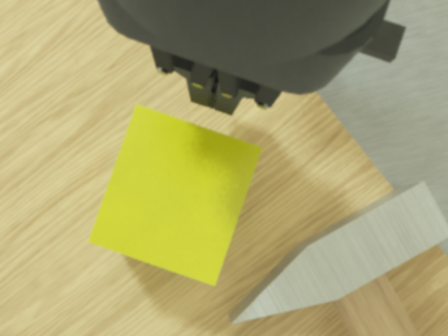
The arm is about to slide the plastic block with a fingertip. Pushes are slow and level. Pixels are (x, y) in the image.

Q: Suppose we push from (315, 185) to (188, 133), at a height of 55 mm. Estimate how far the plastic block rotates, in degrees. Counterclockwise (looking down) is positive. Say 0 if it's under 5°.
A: 45
